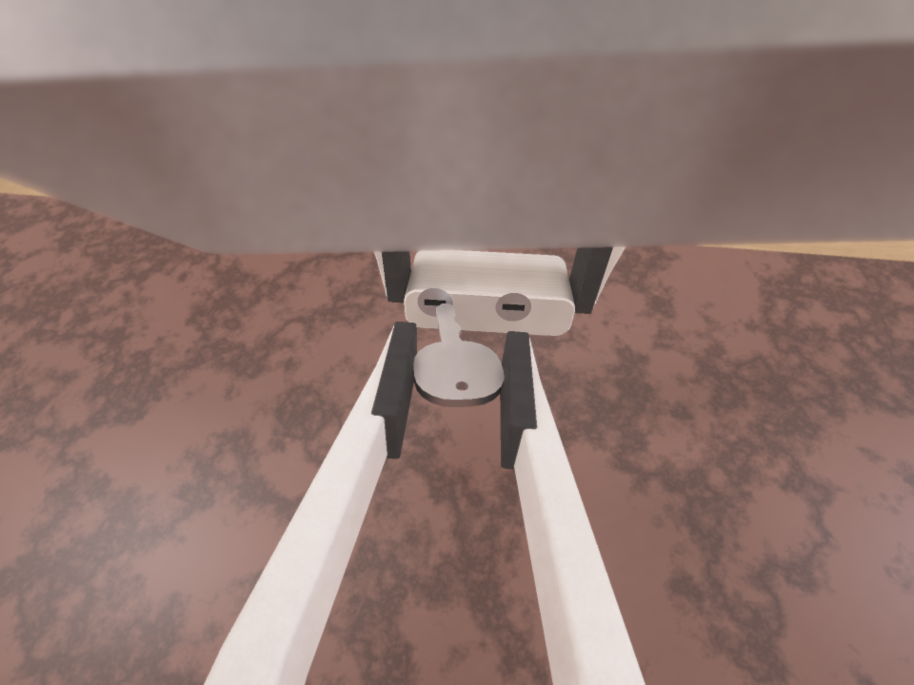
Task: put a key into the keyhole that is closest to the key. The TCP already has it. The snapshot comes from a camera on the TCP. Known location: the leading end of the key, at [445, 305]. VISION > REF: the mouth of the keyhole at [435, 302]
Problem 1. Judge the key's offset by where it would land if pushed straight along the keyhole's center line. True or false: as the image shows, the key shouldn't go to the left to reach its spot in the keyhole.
False
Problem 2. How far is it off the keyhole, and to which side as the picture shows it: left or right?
4.2 mm to the right
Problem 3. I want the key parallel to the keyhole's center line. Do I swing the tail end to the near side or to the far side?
Far side
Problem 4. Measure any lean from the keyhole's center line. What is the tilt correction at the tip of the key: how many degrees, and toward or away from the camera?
6° toward the camera
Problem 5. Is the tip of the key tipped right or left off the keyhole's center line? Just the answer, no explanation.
Left
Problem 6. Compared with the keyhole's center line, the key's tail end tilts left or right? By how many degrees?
Right, 10°
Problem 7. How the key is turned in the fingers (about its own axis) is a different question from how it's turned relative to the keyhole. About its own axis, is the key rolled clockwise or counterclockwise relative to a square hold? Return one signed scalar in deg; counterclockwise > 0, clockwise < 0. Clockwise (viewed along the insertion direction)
0
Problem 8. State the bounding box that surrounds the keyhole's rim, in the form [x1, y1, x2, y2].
[423, 299, 446, 306]
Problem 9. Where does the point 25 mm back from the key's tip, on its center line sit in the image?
[453, 345]
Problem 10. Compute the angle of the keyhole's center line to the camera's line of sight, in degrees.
37°
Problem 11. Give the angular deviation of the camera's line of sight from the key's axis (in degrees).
33°
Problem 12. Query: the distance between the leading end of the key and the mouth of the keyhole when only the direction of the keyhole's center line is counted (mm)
1.5 mm
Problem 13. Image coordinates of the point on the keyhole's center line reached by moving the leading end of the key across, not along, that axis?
[434, 305]
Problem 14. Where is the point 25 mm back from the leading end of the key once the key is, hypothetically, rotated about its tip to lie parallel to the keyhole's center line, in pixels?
[439, 349]
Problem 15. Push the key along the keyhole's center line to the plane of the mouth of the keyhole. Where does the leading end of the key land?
[445, 303]
